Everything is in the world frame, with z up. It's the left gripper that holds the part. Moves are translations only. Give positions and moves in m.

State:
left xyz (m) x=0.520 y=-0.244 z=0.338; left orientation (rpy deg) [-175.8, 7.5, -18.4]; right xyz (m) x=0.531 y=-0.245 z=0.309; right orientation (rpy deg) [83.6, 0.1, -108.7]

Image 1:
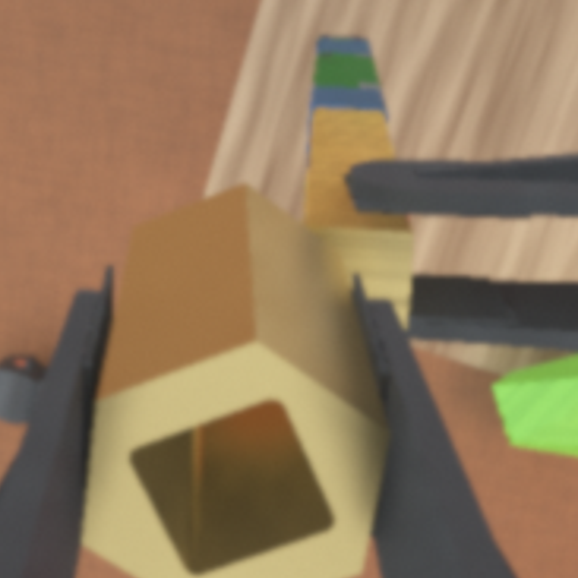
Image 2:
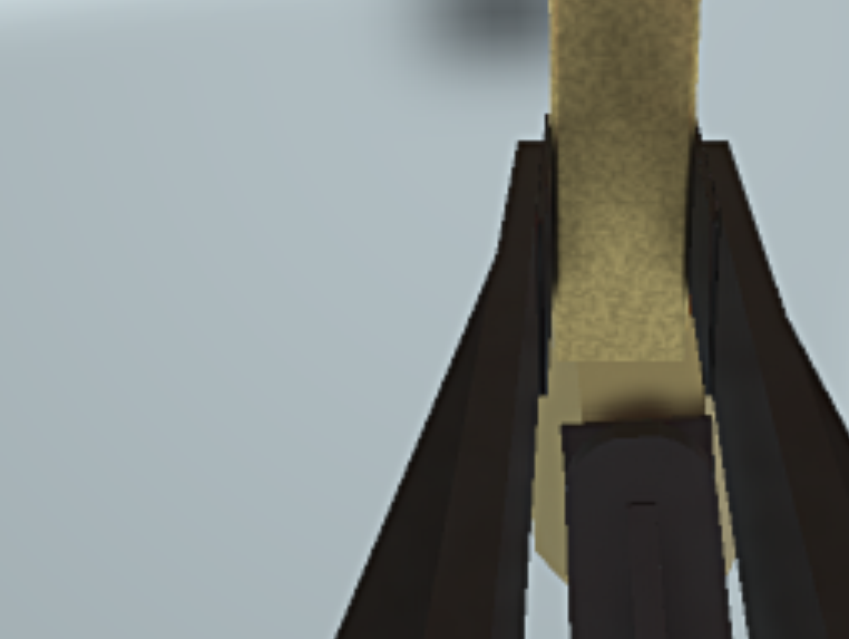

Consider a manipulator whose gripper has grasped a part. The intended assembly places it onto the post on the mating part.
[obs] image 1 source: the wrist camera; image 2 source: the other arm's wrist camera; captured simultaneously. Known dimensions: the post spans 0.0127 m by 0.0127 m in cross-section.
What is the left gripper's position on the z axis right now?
0.338
